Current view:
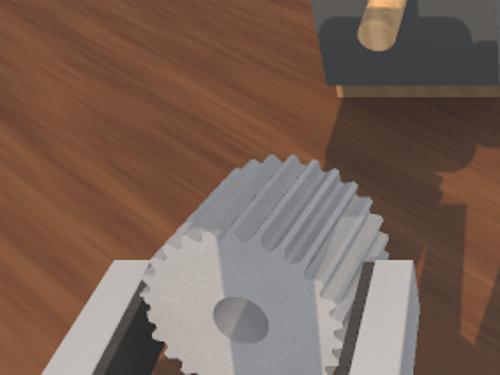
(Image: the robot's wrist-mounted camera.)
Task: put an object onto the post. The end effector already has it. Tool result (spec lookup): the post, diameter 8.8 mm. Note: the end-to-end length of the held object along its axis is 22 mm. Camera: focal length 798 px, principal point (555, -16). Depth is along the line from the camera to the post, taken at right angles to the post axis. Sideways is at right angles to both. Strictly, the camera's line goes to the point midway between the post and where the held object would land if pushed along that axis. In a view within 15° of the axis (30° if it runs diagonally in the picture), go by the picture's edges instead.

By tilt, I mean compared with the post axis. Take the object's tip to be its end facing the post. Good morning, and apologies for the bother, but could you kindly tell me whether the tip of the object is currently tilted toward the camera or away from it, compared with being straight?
Away

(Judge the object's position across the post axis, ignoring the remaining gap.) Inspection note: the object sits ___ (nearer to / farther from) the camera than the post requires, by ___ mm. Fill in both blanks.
Farther from, 13 mm

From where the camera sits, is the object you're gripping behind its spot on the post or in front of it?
Behind

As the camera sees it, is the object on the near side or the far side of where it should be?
the far side

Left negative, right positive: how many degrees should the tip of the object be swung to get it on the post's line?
-11.6°

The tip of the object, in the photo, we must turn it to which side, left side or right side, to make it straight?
left

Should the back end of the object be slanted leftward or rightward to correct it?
It should be slanted rightward.

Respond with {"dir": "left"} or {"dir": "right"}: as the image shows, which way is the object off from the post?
{"dir": "left"}

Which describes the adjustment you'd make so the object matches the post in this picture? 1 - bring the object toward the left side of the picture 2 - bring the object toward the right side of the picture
2
